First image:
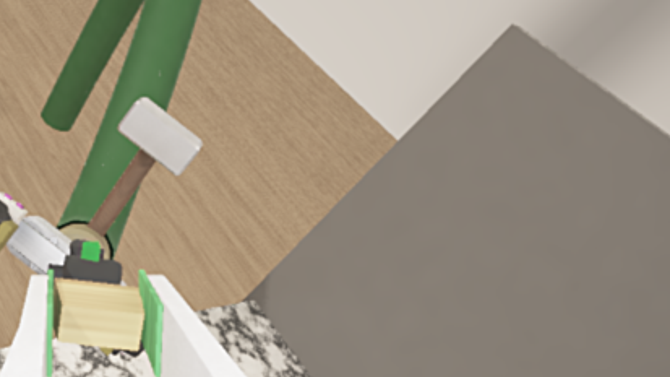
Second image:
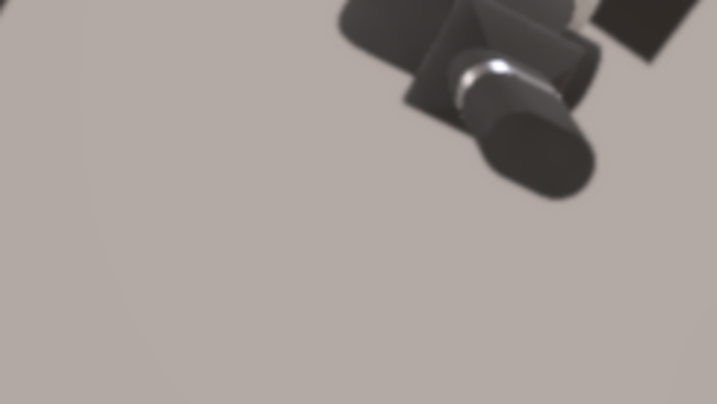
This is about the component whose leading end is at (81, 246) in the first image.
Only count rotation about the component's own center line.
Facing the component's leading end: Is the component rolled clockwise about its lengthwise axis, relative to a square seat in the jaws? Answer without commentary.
no
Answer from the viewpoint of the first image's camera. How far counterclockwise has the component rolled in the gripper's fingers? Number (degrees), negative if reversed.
-7.0
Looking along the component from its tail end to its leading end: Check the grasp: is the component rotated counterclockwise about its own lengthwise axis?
no
